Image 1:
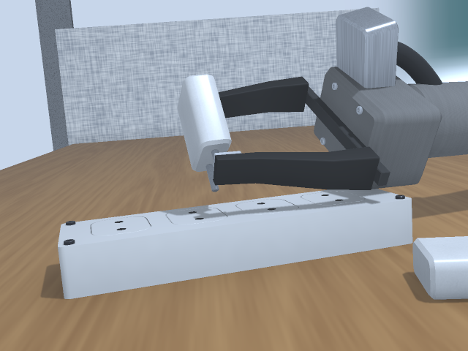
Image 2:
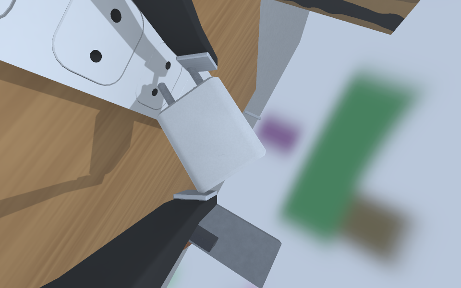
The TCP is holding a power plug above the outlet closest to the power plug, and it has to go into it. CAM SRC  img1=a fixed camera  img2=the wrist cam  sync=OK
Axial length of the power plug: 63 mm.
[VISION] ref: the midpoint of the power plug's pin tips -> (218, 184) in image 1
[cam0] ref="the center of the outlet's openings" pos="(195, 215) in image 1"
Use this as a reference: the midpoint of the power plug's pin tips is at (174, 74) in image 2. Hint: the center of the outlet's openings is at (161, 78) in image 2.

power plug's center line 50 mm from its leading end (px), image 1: (199, 109)
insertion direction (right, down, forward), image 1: [0.07, 0.99, 0.15]
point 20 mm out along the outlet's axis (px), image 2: (187, 90)
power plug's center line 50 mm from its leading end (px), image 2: (221, 151)
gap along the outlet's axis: 17 mm
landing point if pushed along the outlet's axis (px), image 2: (150, 63)
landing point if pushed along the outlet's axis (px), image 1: (220, 213)
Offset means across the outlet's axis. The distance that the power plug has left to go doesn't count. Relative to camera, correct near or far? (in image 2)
Far
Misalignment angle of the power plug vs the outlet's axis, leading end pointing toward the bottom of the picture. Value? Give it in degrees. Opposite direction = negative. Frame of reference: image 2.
-31
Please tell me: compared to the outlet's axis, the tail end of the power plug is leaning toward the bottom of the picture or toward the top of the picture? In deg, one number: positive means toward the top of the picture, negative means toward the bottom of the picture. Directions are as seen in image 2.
-31
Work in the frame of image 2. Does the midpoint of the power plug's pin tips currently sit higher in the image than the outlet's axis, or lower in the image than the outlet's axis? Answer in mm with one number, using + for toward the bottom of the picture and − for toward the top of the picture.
-5
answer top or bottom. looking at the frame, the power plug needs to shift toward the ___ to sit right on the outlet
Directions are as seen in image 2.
bottom
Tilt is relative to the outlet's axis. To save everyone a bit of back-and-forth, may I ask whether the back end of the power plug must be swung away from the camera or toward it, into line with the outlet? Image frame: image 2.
Away
